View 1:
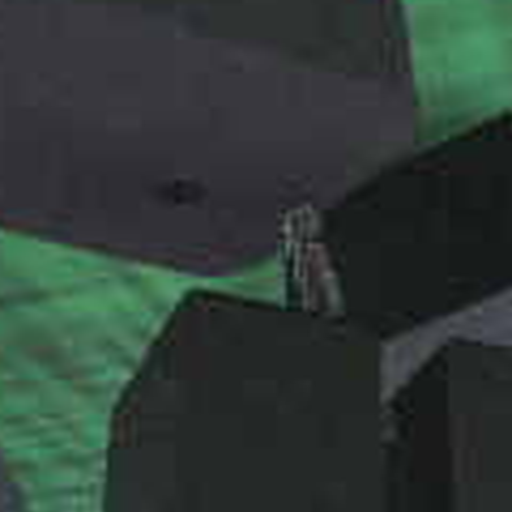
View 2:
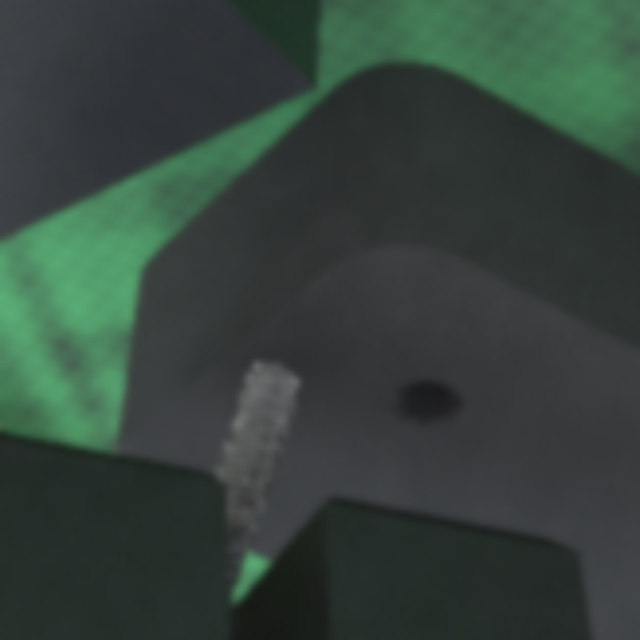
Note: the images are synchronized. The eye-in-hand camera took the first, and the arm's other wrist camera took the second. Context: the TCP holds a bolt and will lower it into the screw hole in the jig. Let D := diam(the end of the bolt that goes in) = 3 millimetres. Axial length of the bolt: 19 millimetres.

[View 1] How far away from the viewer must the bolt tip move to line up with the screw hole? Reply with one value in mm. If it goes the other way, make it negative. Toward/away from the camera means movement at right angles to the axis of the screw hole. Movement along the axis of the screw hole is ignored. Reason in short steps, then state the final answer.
View 1: tip at (296, 215), screw hole at (180, 196)
View 2: tip at (273, 382), screw hole at (426, 404)
Let g be the gap along the axis, d the offset away from view 1's camera, and s the offset to the right in view 1
s ≈ 8.8 mm
In view 1 it looks 1.7 mm out along the axis: 0.86 g + 0.51 d - 0.02 s = 1.7
In view 2 it looks -1.0 mm out along the axis: 0.82 g - 0.57 d - 0.06 s = -1.0
Solving: g = 0.9 mm, d = 2.1 mm
Answer: -2.1
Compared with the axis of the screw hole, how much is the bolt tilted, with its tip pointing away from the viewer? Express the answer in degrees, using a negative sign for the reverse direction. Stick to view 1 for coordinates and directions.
-8
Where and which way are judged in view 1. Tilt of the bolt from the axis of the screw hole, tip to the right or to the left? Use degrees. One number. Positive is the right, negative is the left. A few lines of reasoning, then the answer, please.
Tip at (296, 215)
10 mm back along its center line: (332, 334)
If it were straight, that would be at (307, 331)
The difference has a component of 26.1 px to the right
At about 13.56 px/mm, that's 26.1 / 13.56 = 1.9 mm
Its rear end leans asin(1.9 / 10) = 11° that way, so its tip points to the left
Answer: -11
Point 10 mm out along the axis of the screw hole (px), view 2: (426, 569)
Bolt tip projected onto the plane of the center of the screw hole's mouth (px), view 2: (274, 368)
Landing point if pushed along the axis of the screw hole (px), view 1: (295, 204)
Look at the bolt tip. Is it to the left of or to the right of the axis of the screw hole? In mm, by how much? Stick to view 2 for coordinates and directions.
Left, 8.6 mm
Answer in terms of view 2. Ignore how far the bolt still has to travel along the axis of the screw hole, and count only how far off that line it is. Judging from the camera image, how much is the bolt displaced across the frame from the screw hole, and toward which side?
8.6 mm toward the left
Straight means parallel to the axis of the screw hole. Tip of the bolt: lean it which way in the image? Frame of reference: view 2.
Left
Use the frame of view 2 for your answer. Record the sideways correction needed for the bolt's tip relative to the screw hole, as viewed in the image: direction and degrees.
Left, 11°
